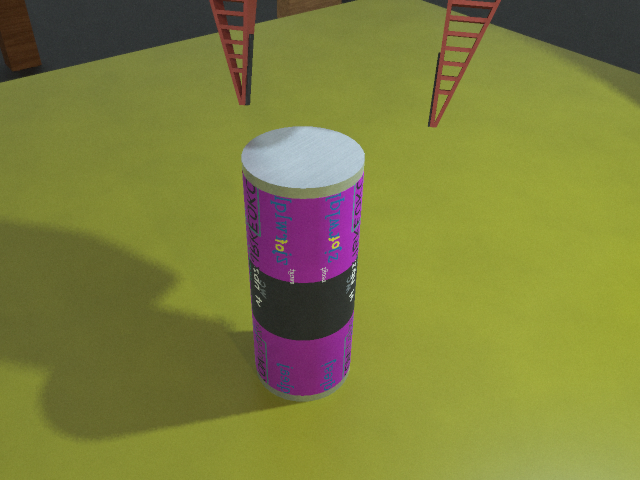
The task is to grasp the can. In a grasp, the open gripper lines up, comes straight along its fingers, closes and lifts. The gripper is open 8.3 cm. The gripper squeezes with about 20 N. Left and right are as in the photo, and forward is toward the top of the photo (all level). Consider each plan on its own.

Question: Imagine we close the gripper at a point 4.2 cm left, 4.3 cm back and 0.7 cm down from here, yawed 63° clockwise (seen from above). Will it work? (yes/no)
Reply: no

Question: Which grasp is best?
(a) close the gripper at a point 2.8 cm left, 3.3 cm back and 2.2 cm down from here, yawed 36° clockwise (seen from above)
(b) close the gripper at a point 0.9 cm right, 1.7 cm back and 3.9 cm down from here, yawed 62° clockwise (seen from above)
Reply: (a)

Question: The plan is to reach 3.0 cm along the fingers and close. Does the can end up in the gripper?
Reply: No

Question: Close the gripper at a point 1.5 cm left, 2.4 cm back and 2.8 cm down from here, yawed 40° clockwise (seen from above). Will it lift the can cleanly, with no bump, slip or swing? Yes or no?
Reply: Yes
